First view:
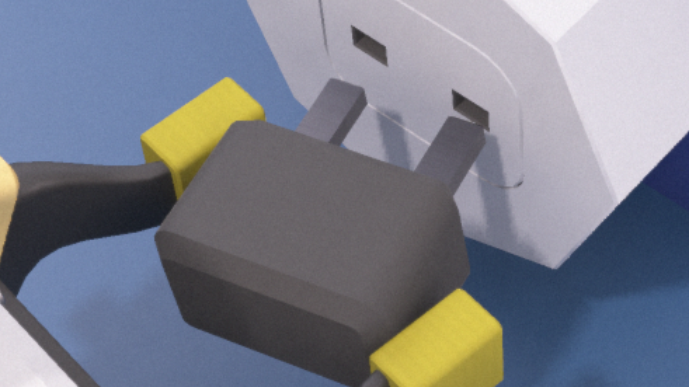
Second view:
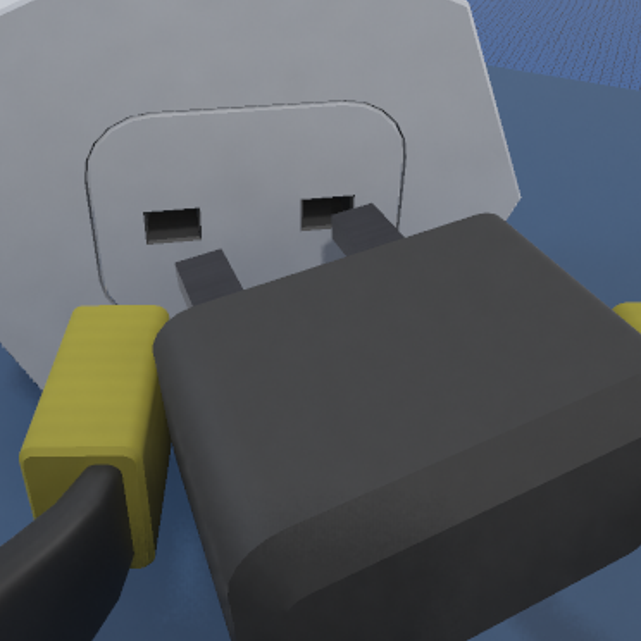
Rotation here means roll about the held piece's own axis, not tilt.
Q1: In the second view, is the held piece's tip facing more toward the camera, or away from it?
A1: away
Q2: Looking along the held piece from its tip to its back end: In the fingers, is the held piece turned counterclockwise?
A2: no
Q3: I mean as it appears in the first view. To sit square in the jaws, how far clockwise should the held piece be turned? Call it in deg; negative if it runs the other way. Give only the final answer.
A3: 4.4
